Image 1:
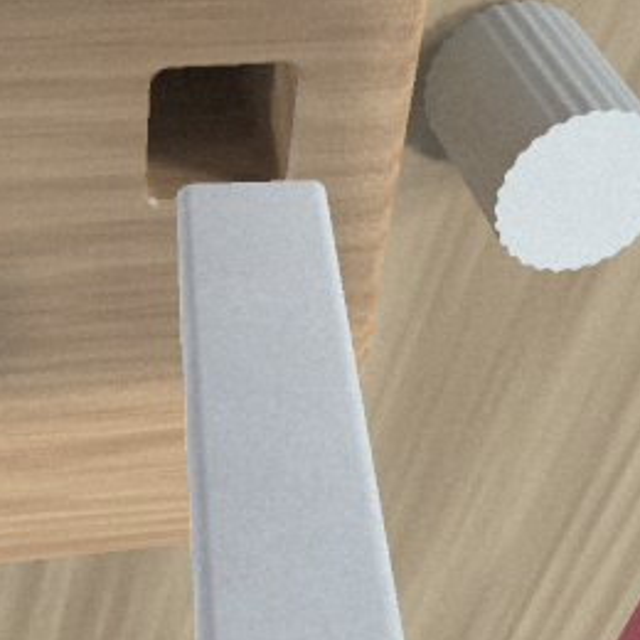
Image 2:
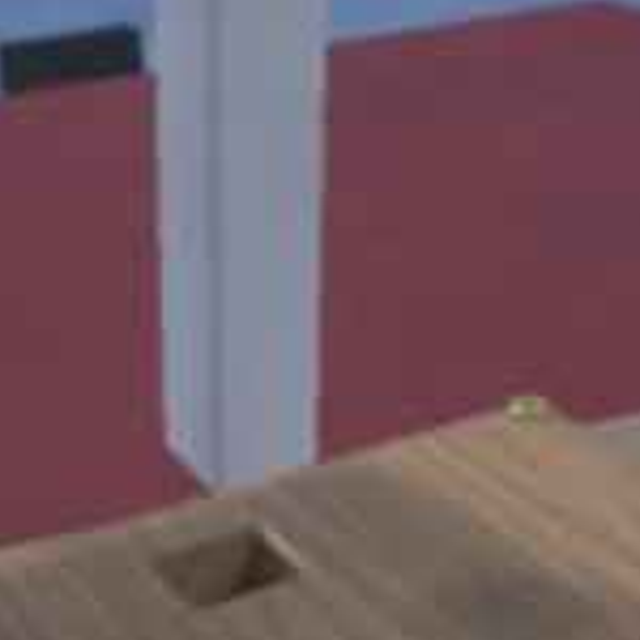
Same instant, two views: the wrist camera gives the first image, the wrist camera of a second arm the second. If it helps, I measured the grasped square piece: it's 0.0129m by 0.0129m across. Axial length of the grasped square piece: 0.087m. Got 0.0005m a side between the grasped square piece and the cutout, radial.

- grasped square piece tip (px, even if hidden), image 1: x=250, y=240
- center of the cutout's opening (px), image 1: x=221, y=136
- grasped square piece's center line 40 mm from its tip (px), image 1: x=284, y=562
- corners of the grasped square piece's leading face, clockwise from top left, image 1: x=184, y=186, x=316, y=182, x=312, y=290, x=187, y=294
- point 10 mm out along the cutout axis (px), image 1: x=245, y=194
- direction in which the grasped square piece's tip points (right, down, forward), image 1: [-0.04, -0.69, 0.73]
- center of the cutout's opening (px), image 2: x=226, y=564
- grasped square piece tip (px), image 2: x=240, y=455
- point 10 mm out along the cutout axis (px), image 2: x=220, y=487
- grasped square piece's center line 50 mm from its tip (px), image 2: x=239, y=45
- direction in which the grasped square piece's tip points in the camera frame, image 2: [-0.09, 0.88, 0.47]
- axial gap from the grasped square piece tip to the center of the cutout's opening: 13 mm
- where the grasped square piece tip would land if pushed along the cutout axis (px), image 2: x=249, y=558
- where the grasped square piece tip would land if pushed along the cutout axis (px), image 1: x=218, y=161
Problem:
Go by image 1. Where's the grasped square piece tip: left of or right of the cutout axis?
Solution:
left
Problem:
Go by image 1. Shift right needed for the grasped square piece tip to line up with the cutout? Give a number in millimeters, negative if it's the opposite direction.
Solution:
1
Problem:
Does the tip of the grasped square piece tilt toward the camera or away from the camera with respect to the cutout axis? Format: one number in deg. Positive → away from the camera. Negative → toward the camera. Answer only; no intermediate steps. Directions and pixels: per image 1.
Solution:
4
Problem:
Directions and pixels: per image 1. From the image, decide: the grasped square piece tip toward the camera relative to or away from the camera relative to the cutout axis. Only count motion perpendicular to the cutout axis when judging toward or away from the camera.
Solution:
away
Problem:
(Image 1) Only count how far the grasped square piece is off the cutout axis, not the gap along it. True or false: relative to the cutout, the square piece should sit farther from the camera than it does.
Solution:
False
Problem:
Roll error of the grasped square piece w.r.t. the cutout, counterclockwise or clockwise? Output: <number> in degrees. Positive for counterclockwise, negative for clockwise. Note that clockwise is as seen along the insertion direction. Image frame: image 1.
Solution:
4
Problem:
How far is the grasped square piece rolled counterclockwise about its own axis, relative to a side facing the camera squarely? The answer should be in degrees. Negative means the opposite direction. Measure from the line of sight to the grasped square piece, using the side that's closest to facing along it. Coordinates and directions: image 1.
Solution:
-6
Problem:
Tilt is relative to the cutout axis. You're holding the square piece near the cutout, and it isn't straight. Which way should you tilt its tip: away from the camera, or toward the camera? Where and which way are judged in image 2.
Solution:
toward
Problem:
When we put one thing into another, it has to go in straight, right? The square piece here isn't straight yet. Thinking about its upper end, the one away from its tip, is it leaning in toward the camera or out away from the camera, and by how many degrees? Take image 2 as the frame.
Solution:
In toward the camera, 9 degrees.
